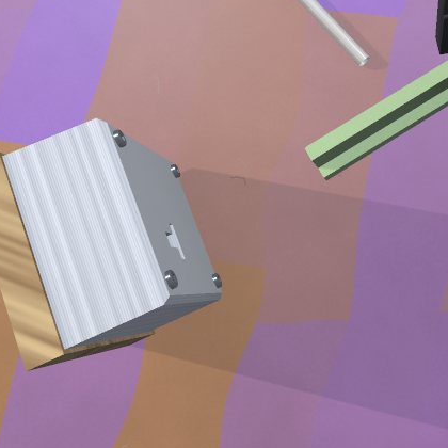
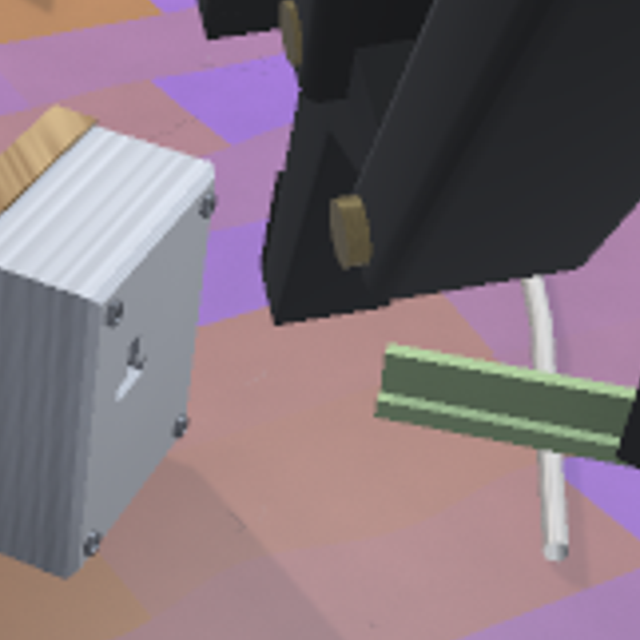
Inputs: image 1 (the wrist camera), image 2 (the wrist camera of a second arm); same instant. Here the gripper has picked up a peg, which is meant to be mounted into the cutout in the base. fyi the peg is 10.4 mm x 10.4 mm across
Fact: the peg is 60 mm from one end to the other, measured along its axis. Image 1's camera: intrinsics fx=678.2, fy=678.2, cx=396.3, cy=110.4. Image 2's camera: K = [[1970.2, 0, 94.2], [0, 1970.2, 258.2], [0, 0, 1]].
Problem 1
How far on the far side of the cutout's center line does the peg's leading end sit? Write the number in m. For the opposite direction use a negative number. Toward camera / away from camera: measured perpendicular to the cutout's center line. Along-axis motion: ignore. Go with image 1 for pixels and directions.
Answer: -0.0130

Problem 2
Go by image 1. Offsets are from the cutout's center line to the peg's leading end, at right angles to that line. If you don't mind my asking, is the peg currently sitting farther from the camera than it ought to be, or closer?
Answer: closer

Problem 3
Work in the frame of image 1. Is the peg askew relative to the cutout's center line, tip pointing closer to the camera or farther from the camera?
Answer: Farther

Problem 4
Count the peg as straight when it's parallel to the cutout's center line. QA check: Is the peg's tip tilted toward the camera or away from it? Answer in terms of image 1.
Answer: The tip is tilted 3.5° away from the camera.

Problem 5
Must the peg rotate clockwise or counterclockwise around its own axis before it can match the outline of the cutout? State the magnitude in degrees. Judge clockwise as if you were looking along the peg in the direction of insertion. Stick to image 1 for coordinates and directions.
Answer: 10.1° counterclockwise

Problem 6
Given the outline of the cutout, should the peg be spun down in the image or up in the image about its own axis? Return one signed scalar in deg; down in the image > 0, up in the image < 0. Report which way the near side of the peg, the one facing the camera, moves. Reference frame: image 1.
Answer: +10.1

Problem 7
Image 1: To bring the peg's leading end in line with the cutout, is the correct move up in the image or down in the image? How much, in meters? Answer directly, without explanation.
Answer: 0.0049 m down

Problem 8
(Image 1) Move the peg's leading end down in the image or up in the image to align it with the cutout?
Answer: Down

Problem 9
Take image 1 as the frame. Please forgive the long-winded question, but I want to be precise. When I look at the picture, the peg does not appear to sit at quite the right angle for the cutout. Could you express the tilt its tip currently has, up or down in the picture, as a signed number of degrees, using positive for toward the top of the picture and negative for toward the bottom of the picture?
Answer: -8.1°
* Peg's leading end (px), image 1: (312, 160)
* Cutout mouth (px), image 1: (173, 240)
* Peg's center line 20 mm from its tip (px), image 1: (376, 120)
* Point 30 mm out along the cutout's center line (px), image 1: (274, 196)
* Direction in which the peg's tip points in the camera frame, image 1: [-0.85, 0.52, -0.08]
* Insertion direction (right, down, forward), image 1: [-0.91, 0.39, -0.14]
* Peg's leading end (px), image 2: (383, 376)
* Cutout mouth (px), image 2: (132, 363)
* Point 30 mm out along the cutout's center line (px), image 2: (290, 420)
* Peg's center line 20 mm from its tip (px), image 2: (504, 399)
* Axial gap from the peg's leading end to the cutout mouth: 0.0439 m
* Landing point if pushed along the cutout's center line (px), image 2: (145, 293)
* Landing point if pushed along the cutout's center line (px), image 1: (155, 228)

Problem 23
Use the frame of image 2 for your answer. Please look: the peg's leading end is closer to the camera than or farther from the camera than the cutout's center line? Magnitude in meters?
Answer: 0.0066 m closer

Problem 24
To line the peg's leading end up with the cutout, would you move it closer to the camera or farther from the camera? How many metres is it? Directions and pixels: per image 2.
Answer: 0.0066 m farther
